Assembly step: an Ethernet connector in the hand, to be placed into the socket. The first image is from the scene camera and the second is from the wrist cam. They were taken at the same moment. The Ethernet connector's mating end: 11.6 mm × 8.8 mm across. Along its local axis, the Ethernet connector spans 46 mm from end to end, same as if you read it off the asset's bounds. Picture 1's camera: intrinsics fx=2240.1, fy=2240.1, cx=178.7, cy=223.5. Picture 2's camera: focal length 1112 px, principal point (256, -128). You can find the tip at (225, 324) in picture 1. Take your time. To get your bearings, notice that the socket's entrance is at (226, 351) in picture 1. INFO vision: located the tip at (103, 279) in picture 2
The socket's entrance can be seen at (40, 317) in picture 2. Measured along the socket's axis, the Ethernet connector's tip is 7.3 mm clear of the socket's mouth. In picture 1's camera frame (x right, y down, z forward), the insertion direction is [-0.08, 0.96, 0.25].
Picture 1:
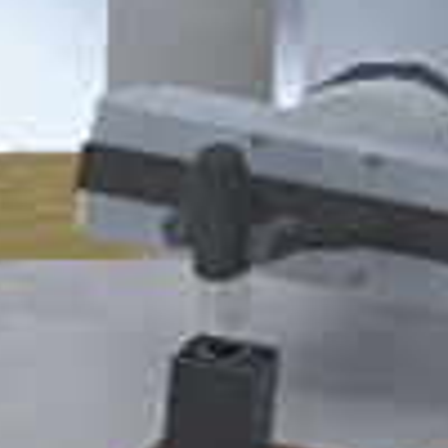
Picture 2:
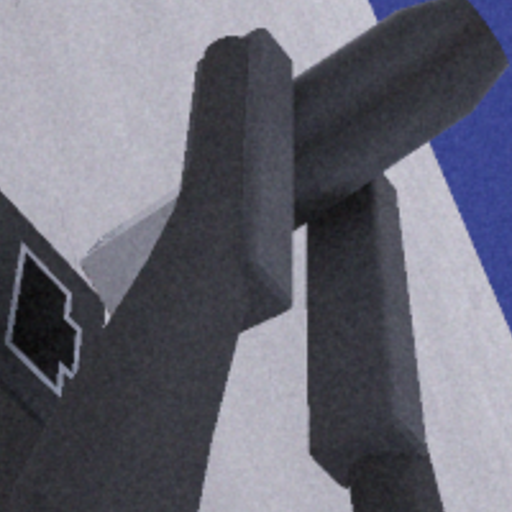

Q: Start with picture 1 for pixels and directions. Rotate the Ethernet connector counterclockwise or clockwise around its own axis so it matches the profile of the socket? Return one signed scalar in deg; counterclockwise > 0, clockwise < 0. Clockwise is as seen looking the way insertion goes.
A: 29
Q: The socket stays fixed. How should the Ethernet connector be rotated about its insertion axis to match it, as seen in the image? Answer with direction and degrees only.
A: counterclockwise 29 degrees
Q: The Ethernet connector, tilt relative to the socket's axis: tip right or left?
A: right
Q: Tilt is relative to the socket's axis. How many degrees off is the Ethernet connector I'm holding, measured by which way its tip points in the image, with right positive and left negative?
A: 7°
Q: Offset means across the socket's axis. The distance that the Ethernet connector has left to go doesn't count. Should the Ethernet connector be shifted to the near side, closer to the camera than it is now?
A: No
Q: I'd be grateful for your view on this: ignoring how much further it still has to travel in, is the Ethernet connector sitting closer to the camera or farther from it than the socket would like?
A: closer
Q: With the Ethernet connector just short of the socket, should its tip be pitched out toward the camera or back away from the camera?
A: Out toward the camera
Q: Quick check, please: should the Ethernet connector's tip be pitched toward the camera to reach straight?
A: Yes
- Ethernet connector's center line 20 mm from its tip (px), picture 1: (222, 251)
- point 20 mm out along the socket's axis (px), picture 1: (233, 274)
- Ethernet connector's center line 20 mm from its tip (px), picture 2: (268, 170)
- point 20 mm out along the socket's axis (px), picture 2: (204, 224)
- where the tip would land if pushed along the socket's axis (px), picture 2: (45, 312)
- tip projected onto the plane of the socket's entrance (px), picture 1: (222, 352)
